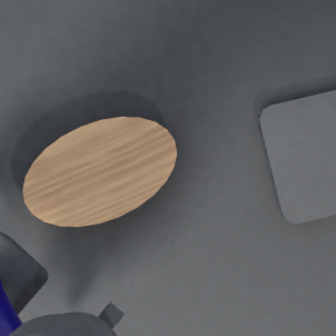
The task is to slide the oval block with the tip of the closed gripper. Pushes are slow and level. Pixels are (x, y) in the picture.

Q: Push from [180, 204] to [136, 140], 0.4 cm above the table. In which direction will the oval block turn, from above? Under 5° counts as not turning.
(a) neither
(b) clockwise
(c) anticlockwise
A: c
